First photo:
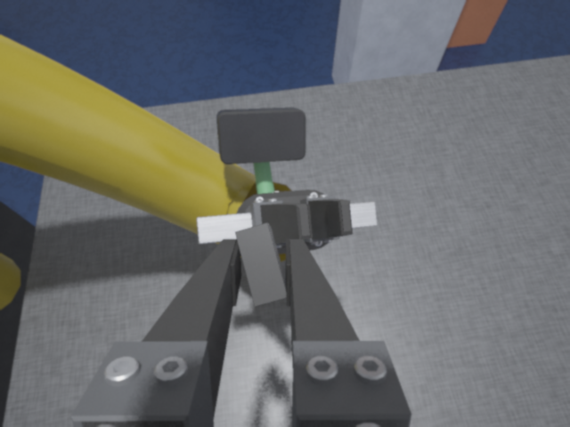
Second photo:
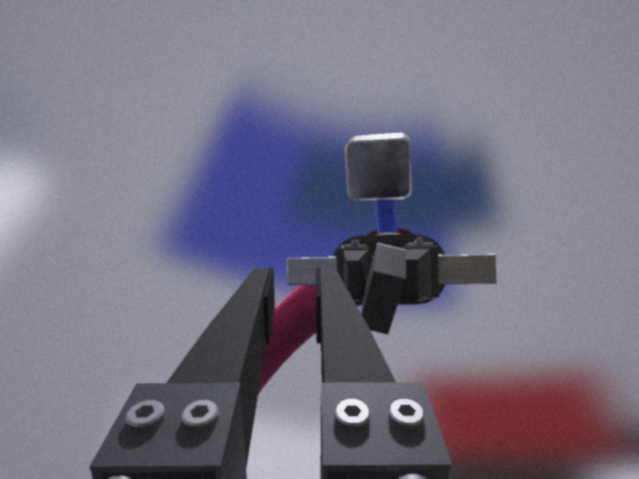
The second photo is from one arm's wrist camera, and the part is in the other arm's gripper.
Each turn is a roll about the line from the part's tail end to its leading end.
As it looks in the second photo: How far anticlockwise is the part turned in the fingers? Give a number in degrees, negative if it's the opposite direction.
-15.6
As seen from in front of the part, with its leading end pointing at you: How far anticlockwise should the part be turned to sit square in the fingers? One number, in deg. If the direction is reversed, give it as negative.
+15.6
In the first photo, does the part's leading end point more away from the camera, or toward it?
Away
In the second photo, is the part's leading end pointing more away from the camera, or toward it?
Toward
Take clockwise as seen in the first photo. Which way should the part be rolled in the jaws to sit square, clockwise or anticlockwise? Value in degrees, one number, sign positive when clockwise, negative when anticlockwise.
+15.6
